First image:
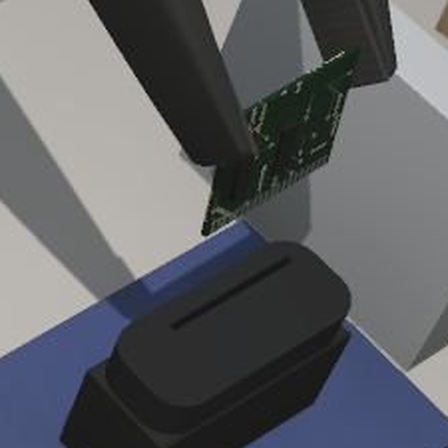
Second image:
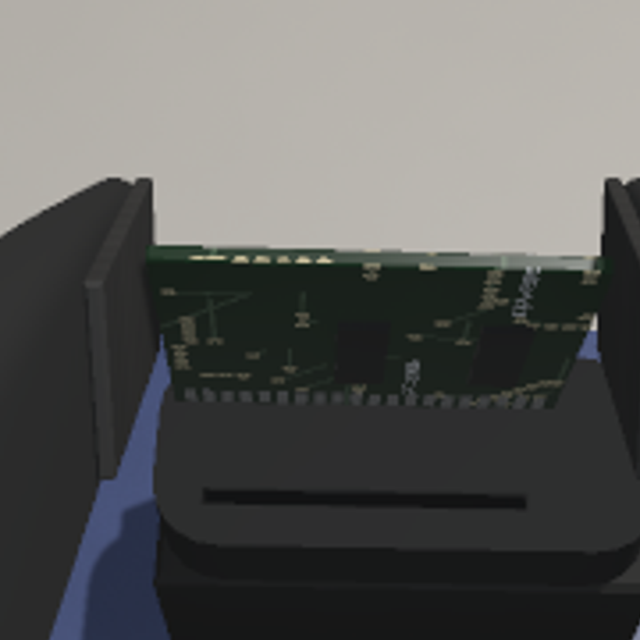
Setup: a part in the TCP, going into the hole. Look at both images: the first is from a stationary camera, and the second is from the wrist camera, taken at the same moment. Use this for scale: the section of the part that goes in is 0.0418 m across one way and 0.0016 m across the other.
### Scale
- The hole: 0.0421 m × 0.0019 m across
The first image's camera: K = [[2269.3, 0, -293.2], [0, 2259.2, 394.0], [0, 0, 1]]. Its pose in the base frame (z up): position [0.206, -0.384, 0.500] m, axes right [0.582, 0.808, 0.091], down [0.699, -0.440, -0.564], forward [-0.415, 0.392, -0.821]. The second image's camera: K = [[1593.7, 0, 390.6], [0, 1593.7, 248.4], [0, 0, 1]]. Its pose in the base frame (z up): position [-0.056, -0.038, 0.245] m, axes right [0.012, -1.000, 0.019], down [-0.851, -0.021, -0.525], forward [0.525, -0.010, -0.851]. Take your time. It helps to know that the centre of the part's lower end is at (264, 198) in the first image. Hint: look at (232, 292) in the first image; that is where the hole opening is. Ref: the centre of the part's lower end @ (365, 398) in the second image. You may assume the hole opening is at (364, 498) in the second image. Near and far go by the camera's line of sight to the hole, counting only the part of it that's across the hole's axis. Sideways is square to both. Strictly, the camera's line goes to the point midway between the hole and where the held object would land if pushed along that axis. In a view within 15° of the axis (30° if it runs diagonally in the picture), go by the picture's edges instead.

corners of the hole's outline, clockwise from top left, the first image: (169, 324), (288, 255), (293, 260), (174, 330)
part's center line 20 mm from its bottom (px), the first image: (280, 139)
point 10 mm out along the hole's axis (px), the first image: (243, 268)
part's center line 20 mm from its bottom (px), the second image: (373, 332)
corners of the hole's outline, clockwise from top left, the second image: (203, 488), (525, 494), (525, 508), (201, 502)
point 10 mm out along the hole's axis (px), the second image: (364, 467)
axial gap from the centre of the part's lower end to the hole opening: 34.9 mm
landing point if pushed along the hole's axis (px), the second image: (363, 518)
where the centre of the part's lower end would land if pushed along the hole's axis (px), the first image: (224, 284)
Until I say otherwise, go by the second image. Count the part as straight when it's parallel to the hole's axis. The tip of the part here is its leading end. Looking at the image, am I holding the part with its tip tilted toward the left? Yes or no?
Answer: Yes
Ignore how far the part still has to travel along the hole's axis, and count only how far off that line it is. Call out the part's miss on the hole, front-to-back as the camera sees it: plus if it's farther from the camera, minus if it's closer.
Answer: -2.8 mm
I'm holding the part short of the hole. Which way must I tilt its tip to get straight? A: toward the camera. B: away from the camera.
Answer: A
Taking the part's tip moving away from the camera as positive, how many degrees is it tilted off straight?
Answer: 7.2°
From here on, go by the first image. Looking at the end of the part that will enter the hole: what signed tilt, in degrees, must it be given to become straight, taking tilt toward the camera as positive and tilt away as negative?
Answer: -1.6°
